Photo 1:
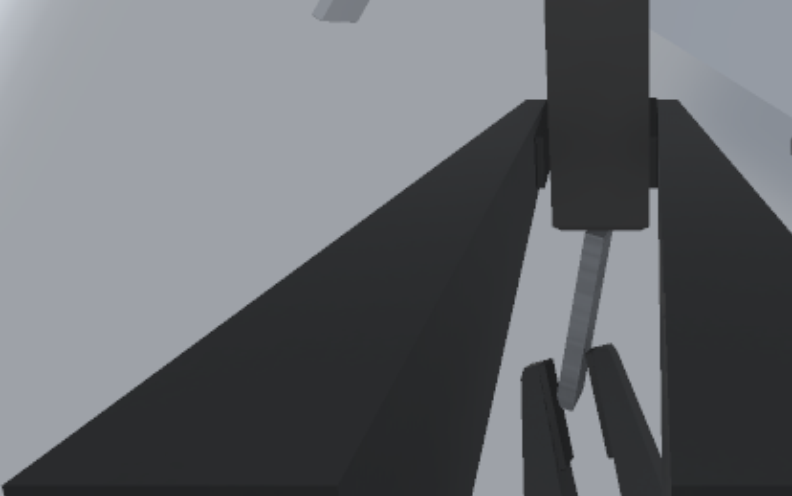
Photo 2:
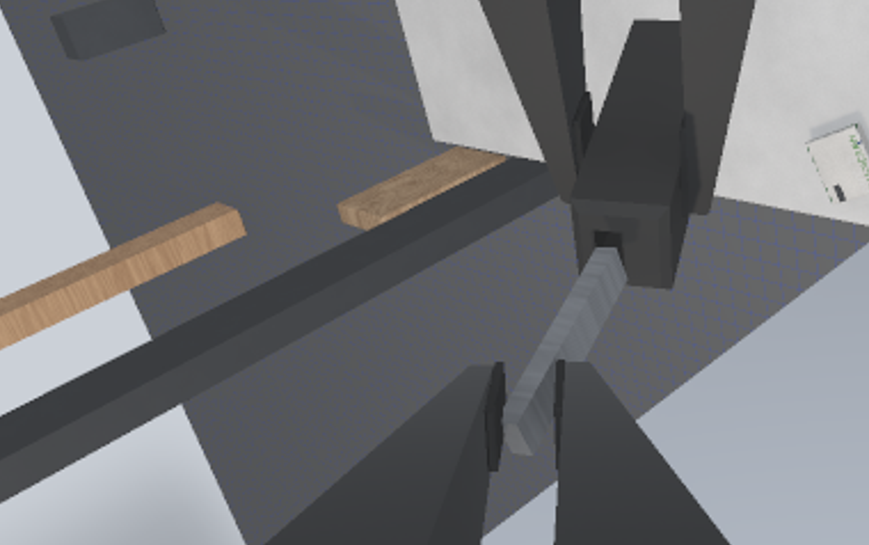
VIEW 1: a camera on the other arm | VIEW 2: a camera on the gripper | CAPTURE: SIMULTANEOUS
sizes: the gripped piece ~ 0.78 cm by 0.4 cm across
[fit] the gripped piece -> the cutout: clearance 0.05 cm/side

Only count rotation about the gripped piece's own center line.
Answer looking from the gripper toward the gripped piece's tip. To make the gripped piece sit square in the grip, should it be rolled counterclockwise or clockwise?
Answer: clockwise
